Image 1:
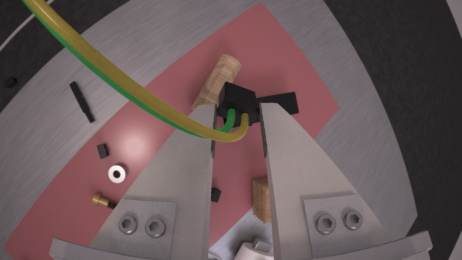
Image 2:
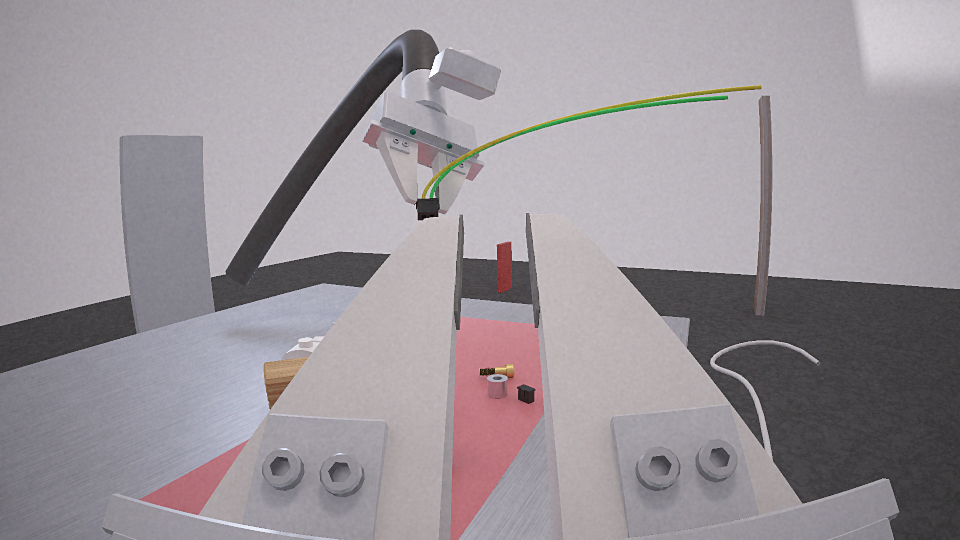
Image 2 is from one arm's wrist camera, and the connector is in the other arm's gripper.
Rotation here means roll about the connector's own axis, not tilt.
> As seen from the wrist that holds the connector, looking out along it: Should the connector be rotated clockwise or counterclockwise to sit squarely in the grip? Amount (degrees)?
counterclockwise, 26 deg
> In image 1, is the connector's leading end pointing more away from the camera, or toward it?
away
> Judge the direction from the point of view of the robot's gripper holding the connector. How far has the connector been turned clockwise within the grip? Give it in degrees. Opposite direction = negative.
26
